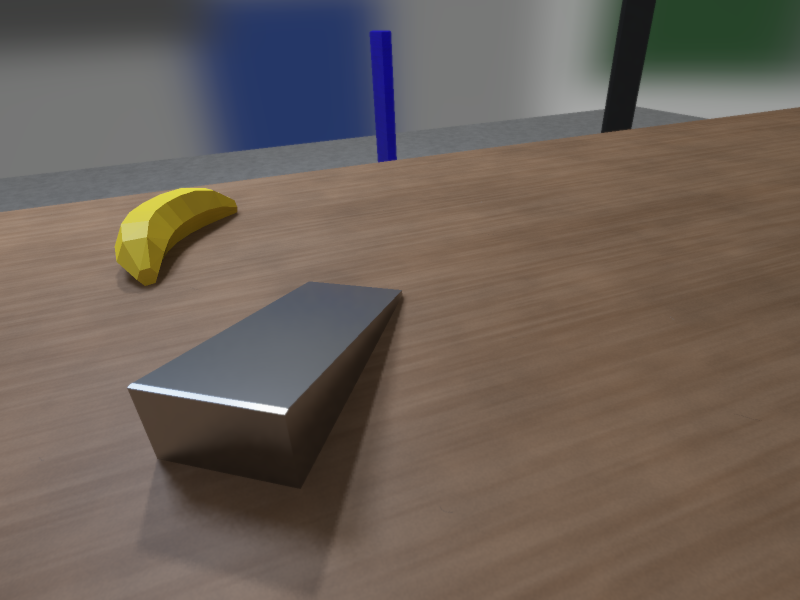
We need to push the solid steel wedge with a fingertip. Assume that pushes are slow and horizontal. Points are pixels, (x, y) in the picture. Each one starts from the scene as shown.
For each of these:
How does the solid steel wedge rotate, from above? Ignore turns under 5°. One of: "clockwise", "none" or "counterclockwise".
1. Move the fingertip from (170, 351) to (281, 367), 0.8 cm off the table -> none
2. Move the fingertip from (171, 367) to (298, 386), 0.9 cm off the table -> counterclockwise
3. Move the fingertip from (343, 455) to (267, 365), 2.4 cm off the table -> clockwise
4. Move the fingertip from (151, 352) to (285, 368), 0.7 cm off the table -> none
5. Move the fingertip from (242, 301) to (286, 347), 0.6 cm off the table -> clockwise
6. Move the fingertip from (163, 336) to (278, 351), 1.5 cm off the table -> none
